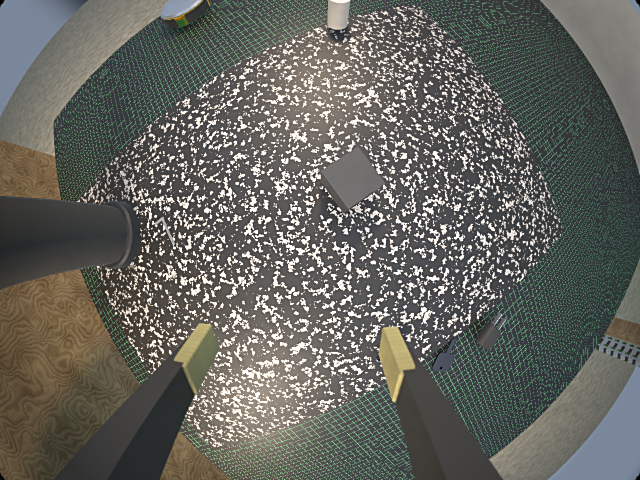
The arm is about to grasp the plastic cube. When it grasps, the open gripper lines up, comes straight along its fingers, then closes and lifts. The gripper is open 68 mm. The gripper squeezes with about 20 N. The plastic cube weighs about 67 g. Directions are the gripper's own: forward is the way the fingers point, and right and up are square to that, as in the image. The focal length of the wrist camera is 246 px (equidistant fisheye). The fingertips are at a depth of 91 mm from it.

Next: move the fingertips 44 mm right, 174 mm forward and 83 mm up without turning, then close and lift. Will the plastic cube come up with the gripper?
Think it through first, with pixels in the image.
Open fingertips: (319, 155) and (385, 156)
Their height above the table: 20 mm
Way in: clear.
The fingers overlap it by 25 mm from their tips.
They meet a corner or a slope.
That's too steep for friction to hold.
Answer: No.

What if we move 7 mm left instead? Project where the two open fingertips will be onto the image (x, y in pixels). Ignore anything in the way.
(201, 336) and (363, 342)

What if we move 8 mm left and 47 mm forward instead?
(231, 289) and (347, 290)

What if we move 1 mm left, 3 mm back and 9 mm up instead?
(205, 324) and (381, 328)

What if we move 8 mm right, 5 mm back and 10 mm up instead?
(224, 326) and (405, 326)
